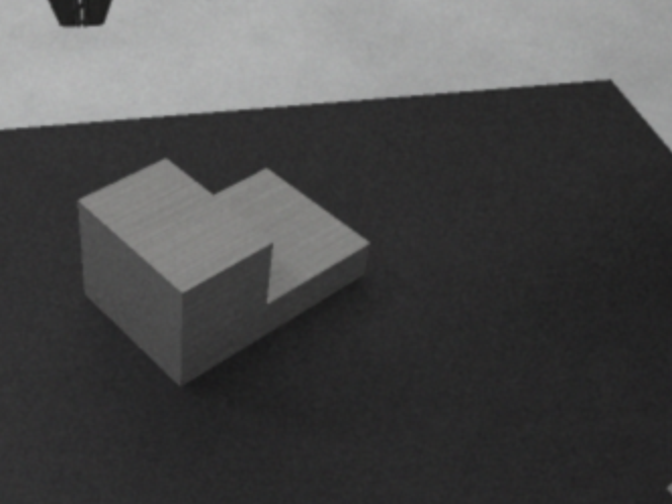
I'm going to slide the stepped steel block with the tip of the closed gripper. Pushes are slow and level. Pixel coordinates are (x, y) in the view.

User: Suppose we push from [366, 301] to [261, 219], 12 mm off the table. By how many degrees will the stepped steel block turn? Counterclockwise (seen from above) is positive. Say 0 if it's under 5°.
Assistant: 39
